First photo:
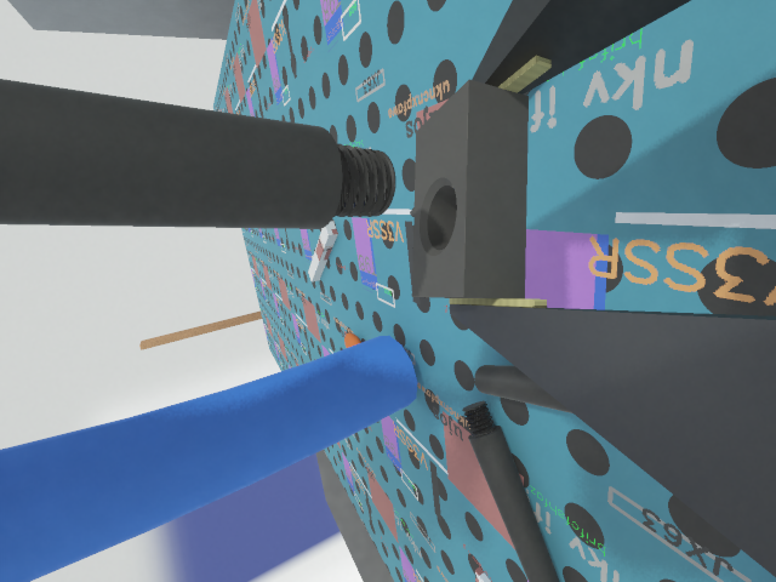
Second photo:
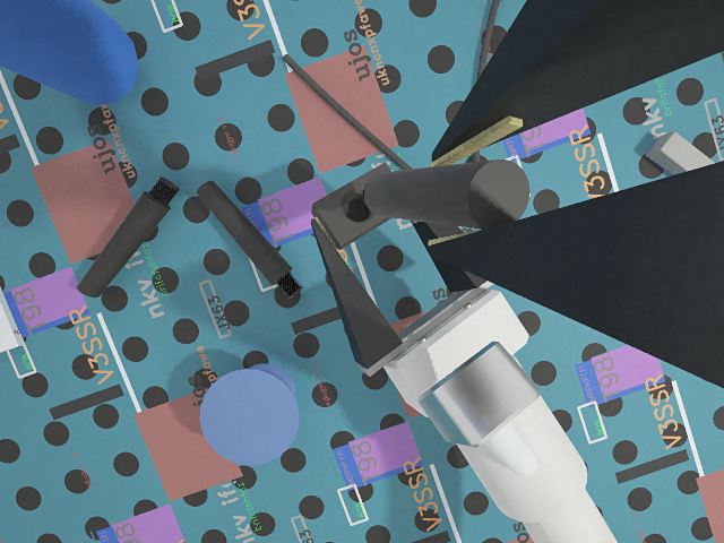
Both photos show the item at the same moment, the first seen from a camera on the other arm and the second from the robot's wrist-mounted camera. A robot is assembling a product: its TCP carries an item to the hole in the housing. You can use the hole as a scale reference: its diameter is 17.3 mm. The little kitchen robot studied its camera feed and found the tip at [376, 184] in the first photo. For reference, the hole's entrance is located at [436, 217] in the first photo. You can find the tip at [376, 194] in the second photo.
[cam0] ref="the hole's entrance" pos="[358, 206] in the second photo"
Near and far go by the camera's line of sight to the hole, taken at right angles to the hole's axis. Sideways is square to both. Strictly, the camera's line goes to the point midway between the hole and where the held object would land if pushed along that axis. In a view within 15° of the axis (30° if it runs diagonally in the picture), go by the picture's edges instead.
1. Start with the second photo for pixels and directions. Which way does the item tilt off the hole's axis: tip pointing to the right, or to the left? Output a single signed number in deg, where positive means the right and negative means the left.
-12

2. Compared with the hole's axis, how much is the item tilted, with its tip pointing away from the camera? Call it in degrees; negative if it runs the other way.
17

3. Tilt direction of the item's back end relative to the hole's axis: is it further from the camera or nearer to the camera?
Nearer

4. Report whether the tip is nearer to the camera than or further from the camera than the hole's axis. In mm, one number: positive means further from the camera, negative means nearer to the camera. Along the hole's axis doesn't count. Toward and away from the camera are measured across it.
3.5

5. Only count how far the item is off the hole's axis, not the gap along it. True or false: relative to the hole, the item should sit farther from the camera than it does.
False

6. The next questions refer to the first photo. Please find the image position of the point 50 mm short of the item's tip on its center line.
[126, 164]

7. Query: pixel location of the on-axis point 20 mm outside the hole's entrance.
[365, 208]

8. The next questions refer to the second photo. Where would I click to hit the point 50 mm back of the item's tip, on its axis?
[410, 195]

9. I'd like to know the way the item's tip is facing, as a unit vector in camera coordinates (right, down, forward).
[-0.22, -0.22, 0.95]

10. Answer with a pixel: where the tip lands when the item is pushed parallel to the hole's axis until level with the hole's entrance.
[369, 206]

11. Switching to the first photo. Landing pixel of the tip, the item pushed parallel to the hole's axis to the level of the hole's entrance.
[442, 194]

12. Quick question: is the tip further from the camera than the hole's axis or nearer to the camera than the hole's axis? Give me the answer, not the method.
Nearer
